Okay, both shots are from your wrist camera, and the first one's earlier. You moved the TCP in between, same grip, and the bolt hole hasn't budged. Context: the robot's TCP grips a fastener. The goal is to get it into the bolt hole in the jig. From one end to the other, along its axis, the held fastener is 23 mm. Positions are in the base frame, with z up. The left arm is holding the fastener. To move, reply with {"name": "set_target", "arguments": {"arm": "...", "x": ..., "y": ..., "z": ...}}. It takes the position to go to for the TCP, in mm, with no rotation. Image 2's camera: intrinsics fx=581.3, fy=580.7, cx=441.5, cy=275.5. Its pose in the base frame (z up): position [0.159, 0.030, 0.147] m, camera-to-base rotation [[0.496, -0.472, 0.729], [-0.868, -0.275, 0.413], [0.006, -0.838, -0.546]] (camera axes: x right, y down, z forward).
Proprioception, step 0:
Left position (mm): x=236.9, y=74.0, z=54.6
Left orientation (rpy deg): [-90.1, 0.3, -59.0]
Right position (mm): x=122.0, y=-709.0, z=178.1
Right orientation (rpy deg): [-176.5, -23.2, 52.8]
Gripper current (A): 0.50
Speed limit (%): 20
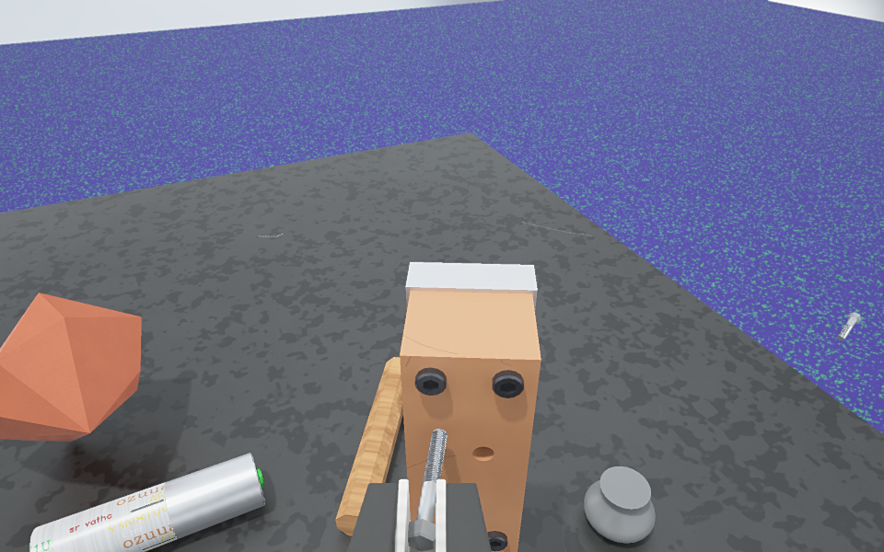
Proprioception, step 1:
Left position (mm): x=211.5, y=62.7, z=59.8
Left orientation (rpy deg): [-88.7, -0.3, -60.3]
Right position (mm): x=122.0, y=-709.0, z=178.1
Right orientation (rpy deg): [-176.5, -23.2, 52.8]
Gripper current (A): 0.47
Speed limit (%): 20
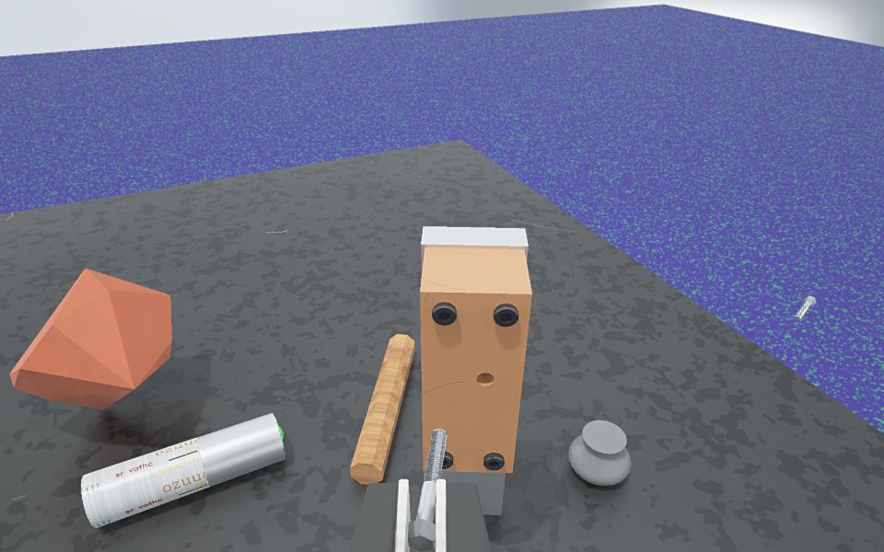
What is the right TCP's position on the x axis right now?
122.0
